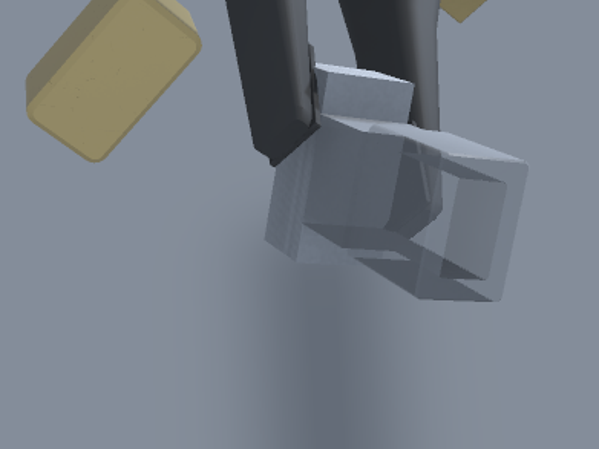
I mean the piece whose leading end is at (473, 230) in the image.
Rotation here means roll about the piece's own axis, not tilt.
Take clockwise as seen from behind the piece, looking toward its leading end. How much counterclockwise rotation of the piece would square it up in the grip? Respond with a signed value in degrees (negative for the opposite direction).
+25.4
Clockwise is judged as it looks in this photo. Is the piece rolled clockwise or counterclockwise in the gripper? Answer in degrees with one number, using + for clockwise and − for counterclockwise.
-25.4
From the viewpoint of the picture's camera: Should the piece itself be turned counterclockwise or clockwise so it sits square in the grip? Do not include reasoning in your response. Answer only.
clockwise
